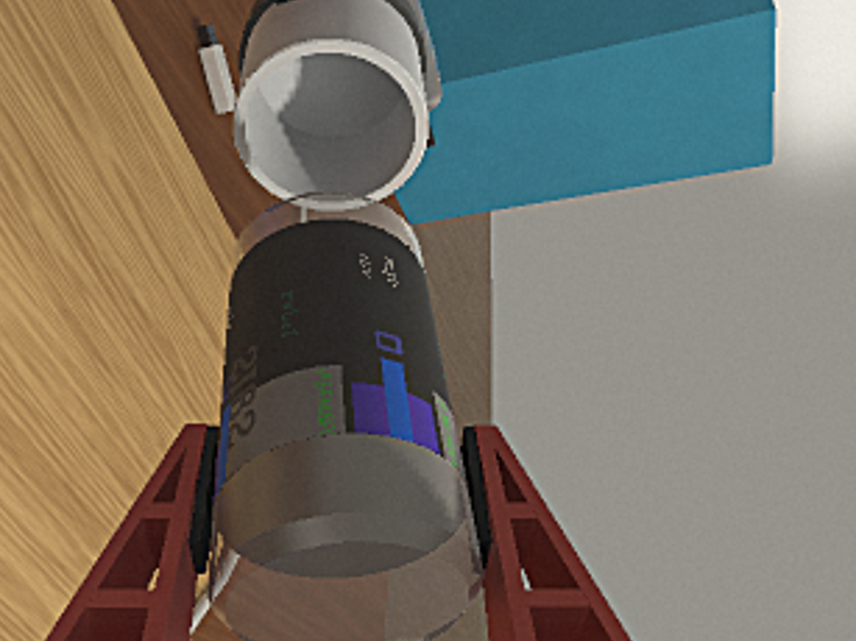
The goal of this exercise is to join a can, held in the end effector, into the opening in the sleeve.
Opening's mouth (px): (330, 132)
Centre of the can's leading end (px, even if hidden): (326, 260)
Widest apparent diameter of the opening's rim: 171 px
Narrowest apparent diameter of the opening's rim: 149 px
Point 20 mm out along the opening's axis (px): (328, 192)
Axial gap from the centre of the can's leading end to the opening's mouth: 30.4 mm
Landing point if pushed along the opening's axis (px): (329, 161)

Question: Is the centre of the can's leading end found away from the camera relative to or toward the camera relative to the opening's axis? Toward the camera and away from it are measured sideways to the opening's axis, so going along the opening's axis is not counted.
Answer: Away

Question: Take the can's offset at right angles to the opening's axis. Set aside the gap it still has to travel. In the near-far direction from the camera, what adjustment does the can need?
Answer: Move it nearer the camera.

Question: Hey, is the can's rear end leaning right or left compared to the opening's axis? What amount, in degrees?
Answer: 3° right
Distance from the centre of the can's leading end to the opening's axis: 6.4 mm
